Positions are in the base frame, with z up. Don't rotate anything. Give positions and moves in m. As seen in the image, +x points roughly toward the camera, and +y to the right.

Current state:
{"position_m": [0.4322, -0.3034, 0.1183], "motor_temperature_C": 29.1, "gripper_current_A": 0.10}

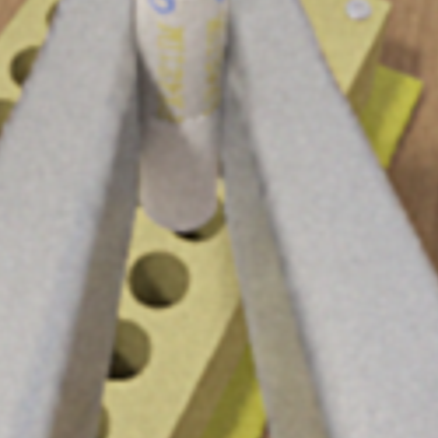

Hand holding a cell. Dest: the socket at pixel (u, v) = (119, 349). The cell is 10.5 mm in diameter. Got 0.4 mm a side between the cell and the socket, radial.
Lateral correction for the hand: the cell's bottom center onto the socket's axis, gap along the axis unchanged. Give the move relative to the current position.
[0.0005, -0.0100, 0.0000]
